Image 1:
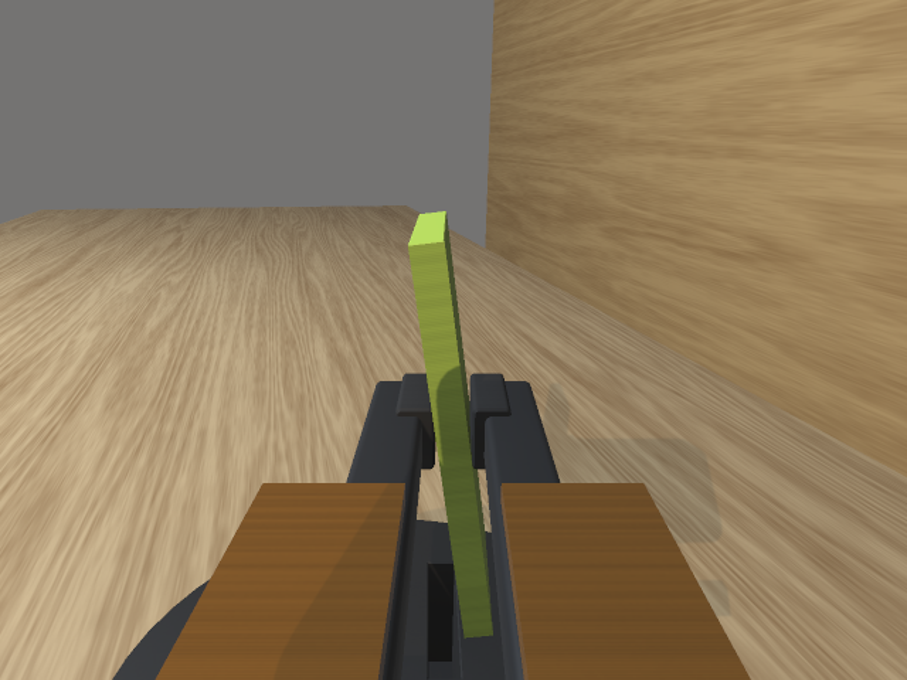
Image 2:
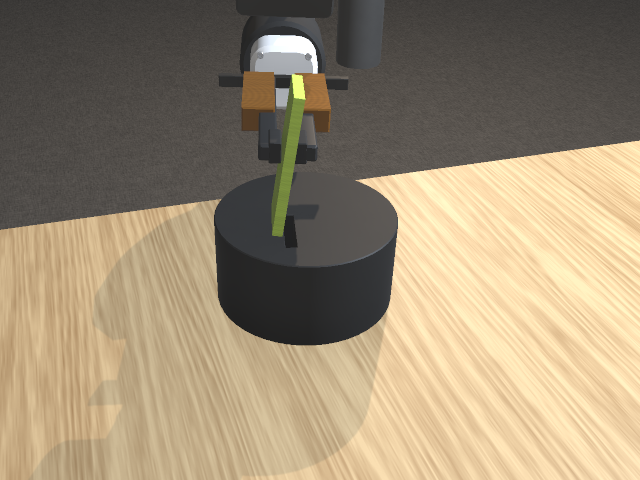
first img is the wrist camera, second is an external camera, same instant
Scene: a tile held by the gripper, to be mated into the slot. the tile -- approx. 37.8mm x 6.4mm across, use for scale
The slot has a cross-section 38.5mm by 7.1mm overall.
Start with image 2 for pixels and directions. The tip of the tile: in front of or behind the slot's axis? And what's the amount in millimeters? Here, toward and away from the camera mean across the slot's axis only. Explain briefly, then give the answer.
Image 2: tip at (276, 220), slot at (289, 230)
Image 1: tip at (475, 577), slot at (443, 613)
Let g be the gap along the axis, d the offset away from image 2's camera, and s the offset to the right in image 2
s ≈ -7.9 mm
In image 2 it looks 6.2 mm out along the axis: 0.85 g + 0.53 d + 0.01 s = 6.2
In image 1 it looks 8.2 mm out along the axis: 0.74 g - 0.67 d + 0.02 s = 8.2
Solving: g = 9.0 mm, d = -2.6 mm
Answer: 2.6 mm in front

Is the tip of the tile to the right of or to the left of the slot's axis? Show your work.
Tip at (276, 220), slot at (289, 230)
Gap along the axis ≈ 9.0 mm
Pushed straight in, it lands at (276, 232)
Its miss has a component of 12.6 px to the left
Scale that way ≈ 1.59 px/mm
Offset = 12.6 / 1.59 = 7.9 mm
Answer: Left

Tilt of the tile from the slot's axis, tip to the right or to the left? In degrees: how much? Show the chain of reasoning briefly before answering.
Tip at (276, 220)
50 mm back along its center line: (288, 147)
If it were straight, that would be at (276, 147)
The difference has a component of 11.6 px to the right
At about 1.71 px/mm, that's 11.6 / 1.71 = 6.8 mm
Its top leans asin(6.8 / 50) = 8° that way, so its tip points to the left
Answer: 8 degrees left

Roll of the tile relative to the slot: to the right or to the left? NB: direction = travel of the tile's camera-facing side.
Left

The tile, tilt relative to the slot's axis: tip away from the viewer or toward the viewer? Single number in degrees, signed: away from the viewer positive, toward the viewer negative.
-1

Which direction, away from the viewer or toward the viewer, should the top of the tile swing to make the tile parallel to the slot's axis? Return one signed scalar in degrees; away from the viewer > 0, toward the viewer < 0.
-1

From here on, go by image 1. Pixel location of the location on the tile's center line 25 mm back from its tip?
(464, 491)

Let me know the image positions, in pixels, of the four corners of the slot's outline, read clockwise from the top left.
(428, 562), (454, 562), (461, 677), (428, 678)

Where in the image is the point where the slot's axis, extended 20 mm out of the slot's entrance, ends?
(444, 545)

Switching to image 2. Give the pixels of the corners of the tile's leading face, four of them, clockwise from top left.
(271, 205), (281, 206), (282, 236), (271, 235)

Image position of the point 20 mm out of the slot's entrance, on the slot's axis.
(289, 203)

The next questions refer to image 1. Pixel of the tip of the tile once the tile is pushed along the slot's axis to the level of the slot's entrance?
(474, 607)
